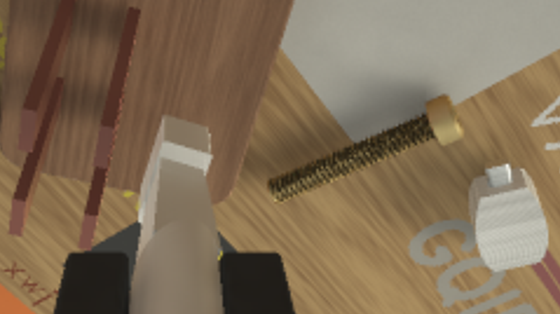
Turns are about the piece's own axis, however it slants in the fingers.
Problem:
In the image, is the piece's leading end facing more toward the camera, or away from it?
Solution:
away
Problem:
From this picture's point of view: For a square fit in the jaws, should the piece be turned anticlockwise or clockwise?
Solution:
anticlockwise
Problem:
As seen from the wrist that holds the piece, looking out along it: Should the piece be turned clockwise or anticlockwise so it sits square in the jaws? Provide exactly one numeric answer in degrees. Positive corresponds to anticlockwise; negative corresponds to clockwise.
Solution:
17
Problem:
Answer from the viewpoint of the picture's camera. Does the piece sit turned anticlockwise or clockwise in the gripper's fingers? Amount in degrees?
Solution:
clockwise, 17°
